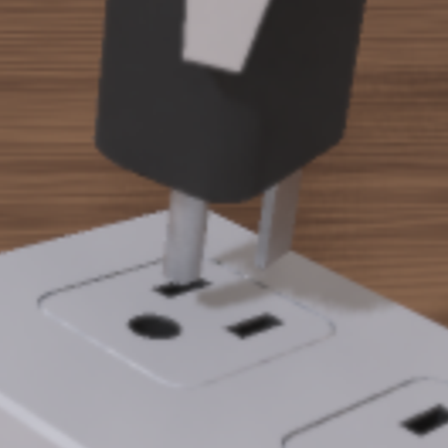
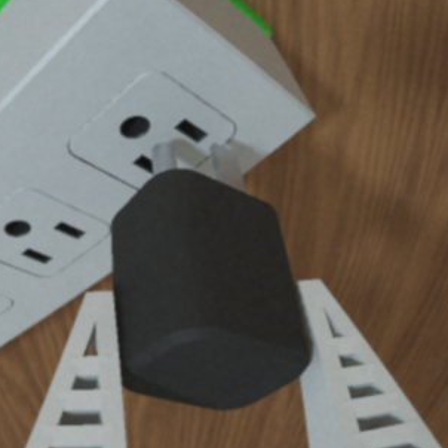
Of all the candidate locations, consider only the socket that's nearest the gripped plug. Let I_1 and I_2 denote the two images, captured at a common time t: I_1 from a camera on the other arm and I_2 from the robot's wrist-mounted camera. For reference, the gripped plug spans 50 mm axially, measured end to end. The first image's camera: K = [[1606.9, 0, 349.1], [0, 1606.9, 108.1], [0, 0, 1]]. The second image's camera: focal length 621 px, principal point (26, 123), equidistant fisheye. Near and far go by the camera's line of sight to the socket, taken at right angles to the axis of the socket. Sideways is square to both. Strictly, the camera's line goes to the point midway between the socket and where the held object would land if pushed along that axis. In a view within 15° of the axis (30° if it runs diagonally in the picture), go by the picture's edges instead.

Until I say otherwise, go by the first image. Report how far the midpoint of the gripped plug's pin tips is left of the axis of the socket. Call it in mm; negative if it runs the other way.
-1.2
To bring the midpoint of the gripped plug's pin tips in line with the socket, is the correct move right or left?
left
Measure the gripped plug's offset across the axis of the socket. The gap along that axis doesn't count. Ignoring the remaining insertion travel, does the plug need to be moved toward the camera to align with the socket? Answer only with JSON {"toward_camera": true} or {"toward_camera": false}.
{"toward_camera": true}
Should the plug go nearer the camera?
Yes
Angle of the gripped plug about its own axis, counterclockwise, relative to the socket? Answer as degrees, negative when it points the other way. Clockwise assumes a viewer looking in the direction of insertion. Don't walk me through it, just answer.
11
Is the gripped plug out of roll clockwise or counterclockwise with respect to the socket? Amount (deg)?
counterclockwise, 11°
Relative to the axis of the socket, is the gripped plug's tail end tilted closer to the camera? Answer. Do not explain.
yes
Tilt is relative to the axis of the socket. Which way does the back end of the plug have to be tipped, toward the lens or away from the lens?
Away from the lens
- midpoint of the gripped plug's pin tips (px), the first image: (207, 257)
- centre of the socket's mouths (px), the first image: (189, 315)
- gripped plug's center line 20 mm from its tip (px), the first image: (225, 114)
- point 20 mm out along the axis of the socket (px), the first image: (212, 164)
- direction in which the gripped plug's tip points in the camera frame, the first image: [-0.14, 0.90, 0.42]
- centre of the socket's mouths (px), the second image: (154, 139)
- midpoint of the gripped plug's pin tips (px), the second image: (185, 159)
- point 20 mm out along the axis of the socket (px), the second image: (175, 212)
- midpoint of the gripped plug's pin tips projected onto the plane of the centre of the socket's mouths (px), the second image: (179, 141)
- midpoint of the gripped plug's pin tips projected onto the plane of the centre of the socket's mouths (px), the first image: (201, 297)
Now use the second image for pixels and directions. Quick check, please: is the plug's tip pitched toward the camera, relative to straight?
No
